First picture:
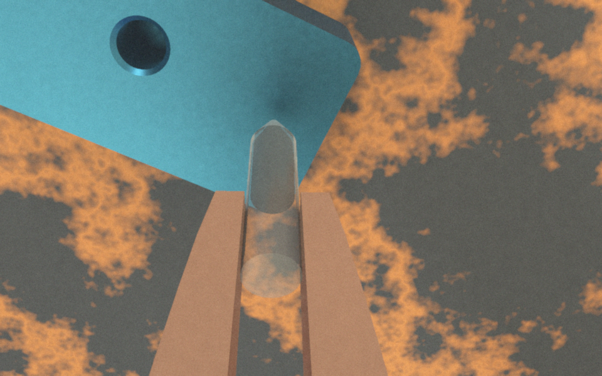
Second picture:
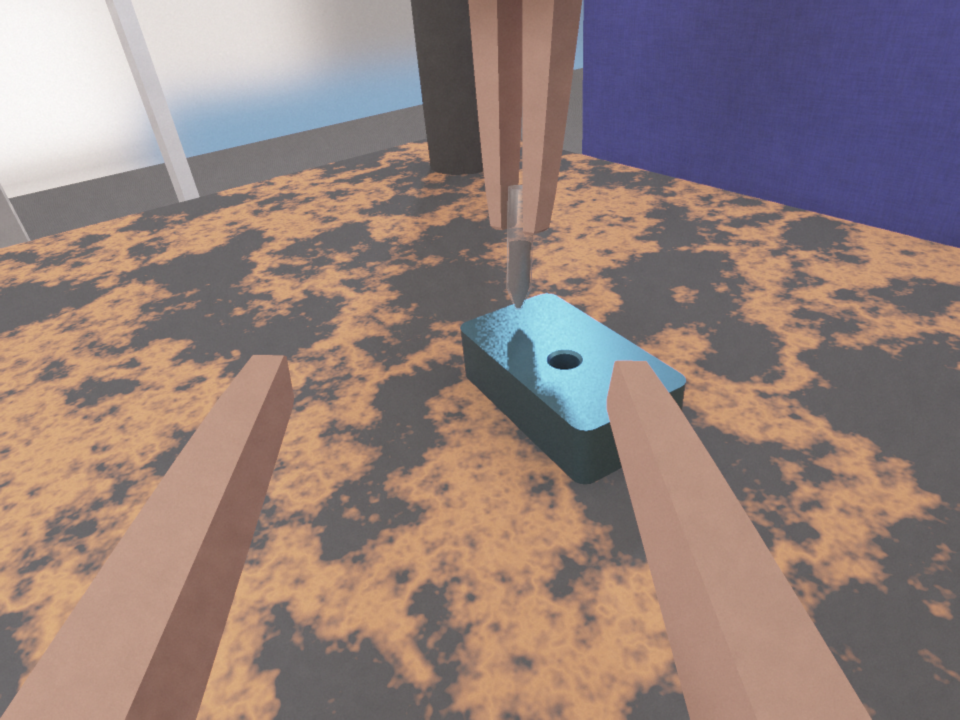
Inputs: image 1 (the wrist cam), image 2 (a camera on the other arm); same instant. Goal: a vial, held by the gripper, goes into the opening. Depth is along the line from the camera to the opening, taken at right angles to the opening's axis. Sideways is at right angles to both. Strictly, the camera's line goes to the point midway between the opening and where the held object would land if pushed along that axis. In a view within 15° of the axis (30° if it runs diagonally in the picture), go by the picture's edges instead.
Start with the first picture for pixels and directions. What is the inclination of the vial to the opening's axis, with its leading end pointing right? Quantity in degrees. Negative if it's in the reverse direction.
-6
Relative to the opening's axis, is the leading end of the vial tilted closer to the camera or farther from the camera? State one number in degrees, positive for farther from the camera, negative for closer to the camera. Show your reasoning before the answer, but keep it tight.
Leading end at (273,124)
50 mm back along its center line: (271,244)
If it were straight, that would be at (265,210)
The difference has a component of 30.0 px farther from the camera
At about 4.34 px/mm, that's 30.0 / 4.34 = 6.9 mm
Its back end leans asin(6.9 / 50) = 8° that way, so its leading end points closer to the camera
=> -8
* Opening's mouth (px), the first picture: (140,46)
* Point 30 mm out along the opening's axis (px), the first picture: (108,75)
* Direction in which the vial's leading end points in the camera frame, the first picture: [-0.03, -0.59, 0.81]
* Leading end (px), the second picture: (518,309)
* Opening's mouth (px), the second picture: (564,359)
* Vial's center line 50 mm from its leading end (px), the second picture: (520,207)
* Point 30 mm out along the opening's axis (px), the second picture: (564,301)
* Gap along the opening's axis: 6.8 mm
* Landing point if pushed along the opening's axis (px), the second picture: (519,320)
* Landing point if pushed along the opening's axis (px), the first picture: (274,116)
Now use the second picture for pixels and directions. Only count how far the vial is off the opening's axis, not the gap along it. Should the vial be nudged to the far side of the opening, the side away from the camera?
No
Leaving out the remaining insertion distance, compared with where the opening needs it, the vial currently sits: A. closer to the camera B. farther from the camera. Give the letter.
B
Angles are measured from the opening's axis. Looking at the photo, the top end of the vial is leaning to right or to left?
right
